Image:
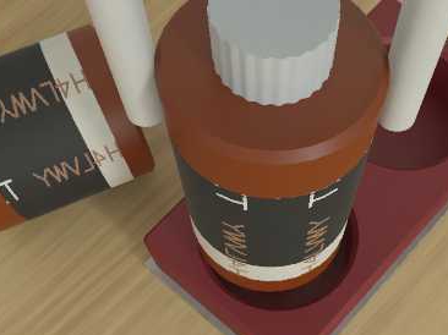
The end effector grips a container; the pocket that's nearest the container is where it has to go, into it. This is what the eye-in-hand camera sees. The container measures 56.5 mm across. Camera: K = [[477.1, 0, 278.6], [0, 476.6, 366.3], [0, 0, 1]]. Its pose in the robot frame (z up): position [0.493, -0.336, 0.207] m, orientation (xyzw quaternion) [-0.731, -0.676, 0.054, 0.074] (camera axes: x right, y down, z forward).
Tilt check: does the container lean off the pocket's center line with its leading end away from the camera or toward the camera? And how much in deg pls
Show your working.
If it were straight, the container would be seen about 27° from end-on
It's seen about 31° from end-on
Its rear end leans 31 - 27 = 4° away from the camera, so its leading end points toward the camera
Answer: 4° toward

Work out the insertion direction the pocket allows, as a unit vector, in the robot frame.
[0.00, 0.00, -1.00]

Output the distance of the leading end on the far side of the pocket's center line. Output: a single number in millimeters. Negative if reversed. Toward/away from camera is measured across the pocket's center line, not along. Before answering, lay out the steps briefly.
Leading end at (268, 225), pocket at (278, 233)
Gap along the axis ≈ 4.3 mm
Pushed straight in, it lands at (268, 230)
Its miss has a component of 1.9 px away from the camera
Scale that way ≈ 2.37 px/mm
Offset = 1.9 / 2.37 = 0.8 mm
Answer: 0.8

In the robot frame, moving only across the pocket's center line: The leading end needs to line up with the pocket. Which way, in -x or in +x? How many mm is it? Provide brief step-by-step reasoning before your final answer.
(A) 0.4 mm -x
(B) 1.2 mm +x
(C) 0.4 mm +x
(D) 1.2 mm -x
Move right ≈ 3.6 mm, along [0.10, 1.00, 0.00]
Move away from the camera ≈ -0.8 mm, along [-1.00, 0.10, 0.00]
x: 3.6 × 0.1 + -0.8 × -1.0 = 1.2 mm
Answer: B

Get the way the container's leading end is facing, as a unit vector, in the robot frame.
[0.08, -0.02, -1.00]

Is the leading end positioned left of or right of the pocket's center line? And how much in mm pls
3.6 mm left

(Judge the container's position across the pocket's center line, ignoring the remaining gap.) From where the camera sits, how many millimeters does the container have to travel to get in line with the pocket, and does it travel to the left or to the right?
3.6 mm, to the right

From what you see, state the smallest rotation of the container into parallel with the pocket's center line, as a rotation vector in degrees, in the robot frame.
[1, 4, 0]

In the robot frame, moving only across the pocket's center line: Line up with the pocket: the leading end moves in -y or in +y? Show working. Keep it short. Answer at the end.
Move right ≈ 3.6 mm, along [0.10, 1.00, 0.00]
Move away from the camera ≈ -0.8 mm, along [-1.00, 0.10, 0.00]
y: 3.6 × 1.0 + -0.8 × 0.1 = 3.5 mm
Answer: +y
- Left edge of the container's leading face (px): (200, 223)
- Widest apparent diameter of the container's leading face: 136 px
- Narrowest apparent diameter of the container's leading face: 120 px
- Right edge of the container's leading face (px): (336, 227)
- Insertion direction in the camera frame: [-0.02, 0.18, 0.98]
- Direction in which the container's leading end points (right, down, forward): [-0.03, 0.26, 0.97]
